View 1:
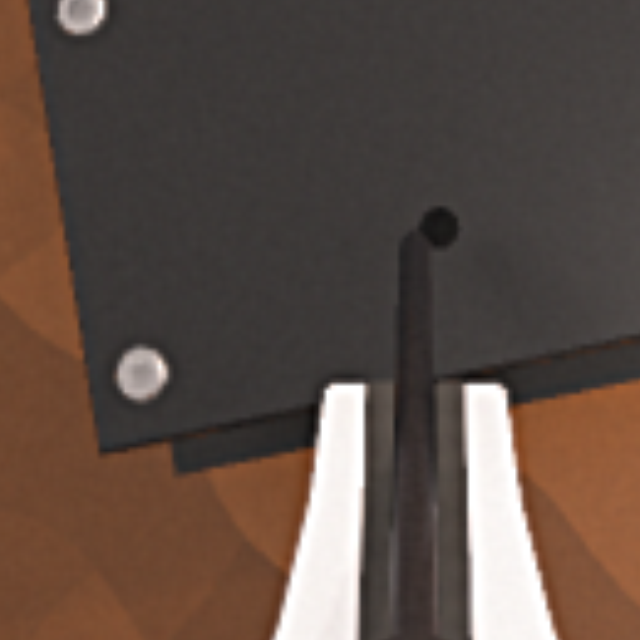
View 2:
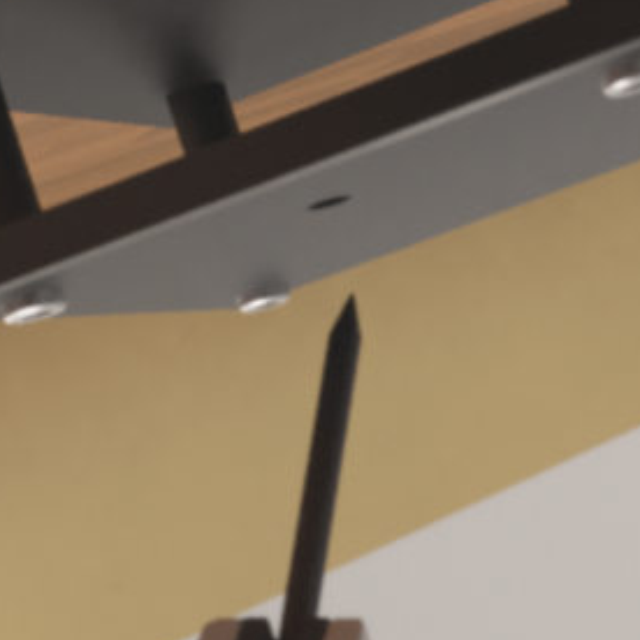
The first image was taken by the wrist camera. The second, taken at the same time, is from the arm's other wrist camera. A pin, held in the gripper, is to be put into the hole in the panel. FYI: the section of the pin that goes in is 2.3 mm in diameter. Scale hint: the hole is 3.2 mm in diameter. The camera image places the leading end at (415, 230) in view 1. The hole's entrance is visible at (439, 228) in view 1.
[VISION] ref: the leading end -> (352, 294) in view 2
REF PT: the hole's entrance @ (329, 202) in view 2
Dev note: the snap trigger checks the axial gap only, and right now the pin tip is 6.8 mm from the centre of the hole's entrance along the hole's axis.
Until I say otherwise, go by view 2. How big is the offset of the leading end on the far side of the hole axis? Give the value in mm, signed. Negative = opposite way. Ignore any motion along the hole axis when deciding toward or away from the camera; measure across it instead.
-1

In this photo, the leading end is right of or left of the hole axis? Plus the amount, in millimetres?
0 mm

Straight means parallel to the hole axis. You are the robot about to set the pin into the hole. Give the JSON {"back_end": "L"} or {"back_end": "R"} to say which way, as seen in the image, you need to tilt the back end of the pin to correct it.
{"back_end": "R"}

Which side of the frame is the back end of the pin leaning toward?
Left

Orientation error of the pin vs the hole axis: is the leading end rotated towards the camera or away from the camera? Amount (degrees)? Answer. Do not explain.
24 deg away

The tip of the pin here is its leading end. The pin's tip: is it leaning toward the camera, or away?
away
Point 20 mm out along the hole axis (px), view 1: (346, 206)
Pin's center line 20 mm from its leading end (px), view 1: (415, 357)
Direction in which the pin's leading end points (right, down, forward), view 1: [0.00, -0.35, 0.94]
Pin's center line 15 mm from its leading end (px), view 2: (320, 486)
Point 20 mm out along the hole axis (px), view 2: (417, 468)
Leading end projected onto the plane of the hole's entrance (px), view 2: (321, 203)
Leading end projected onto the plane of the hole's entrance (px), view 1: (443, 236)
